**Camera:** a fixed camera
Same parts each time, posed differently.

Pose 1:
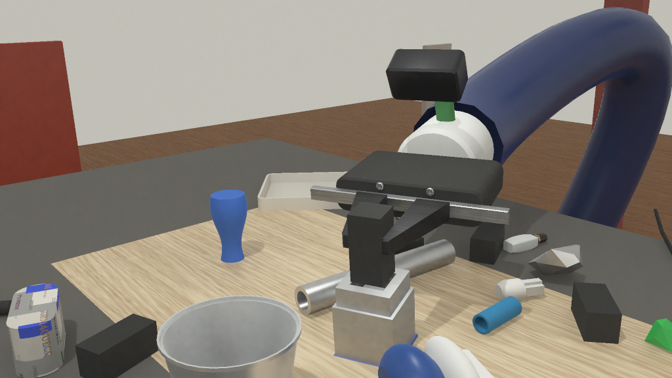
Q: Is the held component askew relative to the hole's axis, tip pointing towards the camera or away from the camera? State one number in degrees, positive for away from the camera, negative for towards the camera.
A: 0

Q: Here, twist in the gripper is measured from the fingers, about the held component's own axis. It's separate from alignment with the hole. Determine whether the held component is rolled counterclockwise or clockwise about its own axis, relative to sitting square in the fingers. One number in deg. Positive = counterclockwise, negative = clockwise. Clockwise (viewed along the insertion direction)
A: 0

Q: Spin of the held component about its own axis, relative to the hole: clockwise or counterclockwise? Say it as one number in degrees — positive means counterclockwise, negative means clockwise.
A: 0
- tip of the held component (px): (373, 276)
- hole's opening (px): (373, 278)
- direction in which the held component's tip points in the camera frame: [0.06, 0.93, 0.36]

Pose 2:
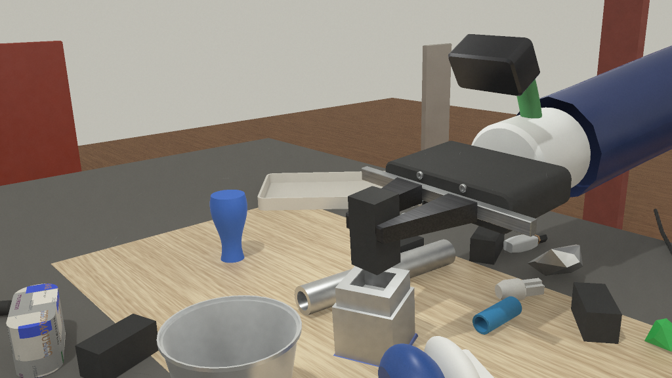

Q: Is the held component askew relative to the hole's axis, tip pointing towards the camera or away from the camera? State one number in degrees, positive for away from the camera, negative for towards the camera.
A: 0

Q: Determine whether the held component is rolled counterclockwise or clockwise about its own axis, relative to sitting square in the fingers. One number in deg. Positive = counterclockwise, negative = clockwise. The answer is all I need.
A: 4

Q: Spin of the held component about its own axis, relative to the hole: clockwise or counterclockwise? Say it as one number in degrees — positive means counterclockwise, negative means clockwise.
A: -20
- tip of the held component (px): (376, 263)
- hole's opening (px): (373, 278)
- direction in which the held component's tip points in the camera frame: [0.06, 0.93, 0.36]

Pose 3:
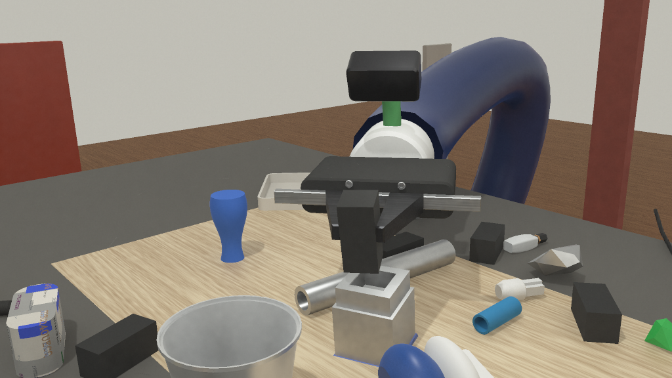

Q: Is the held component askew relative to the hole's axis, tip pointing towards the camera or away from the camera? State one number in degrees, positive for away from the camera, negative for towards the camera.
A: 5

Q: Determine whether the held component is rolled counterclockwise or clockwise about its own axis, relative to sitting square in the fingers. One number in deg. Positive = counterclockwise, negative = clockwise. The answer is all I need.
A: 0

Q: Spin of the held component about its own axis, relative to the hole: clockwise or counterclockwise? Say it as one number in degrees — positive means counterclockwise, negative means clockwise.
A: 14
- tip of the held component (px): (363, 263)
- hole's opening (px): (373, 278)
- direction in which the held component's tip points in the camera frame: [0.10, 0.89, 0.44]

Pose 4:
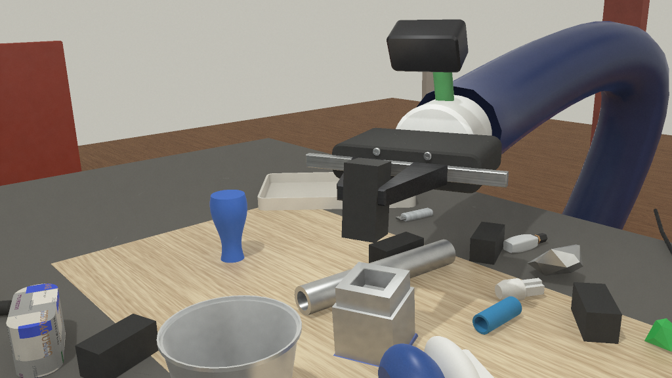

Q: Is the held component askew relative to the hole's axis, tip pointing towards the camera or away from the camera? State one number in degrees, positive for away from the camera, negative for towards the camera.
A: -9

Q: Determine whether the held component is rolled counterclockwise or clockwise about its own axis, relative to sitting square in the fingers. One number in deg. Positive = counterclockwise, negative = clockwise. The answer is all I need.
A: 0

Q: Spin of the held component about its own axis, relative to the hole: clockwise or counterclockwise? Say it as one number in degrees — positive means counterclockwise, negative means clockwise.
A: 0
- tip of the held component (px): (365, 235)
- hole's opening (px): (373, 278)
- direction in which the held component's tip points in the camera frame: [-0.03, 0.98, 0.21]

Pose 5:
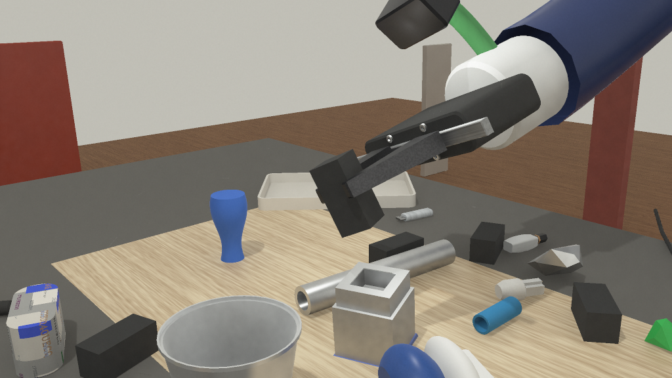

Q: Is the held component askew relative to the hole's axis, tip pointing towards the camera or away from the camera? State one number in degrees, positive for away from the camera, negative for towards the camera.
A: -12

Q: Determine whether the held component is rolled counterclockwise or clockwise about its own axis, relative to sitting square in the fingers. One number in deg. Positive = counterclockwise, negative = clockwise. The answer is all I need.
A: 27

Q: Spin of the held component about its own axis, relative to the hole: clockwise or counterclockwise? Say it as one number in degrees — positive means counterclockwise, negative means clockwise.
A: 0
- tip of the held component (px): (363, 226)
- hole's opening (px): (373, 278)
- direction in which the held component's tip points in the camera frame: [0.43, 0.89, 0.13]

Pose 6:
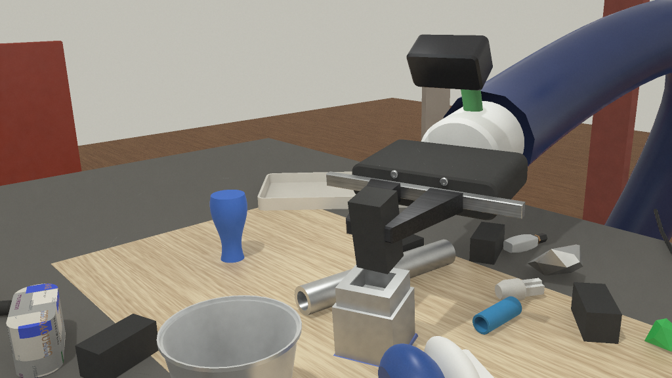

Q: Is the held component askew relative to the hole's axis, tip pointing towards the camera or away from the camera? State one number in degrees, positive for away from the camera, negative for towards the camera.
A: 5

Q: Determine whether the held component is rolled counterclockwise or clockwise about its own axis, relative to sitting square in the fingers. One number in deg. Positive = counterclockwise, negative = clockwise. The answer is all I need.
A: 0

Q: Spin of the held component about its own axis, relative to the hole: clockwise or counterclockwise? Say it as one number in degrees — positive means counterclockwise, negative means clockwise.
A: -7
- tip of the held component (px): (380, 261)
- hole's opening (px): (373, 278)
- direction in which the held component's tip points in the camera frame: [0.13, 0.89, 0.43]

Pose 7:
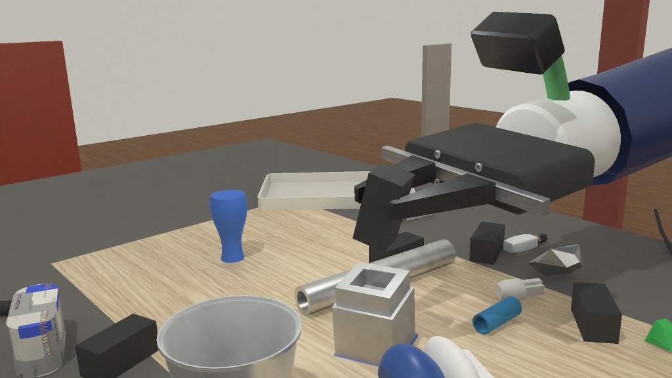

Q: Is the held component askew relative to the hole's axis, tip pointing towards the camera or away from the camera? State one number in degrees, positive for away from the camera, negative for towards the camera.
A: 6

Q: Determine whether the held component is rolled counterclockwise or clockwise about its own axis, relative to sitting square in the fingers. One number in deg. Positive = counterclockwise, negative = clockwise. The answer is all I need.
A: 30

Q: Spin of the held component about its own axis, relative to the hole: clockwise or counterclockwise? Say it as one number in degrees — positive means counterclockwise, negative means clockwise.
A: -1
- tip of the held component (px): (375, 238)
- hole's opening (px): (373, 278)
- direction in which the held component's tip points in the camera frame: [-0.19, 0.87, 0.46]
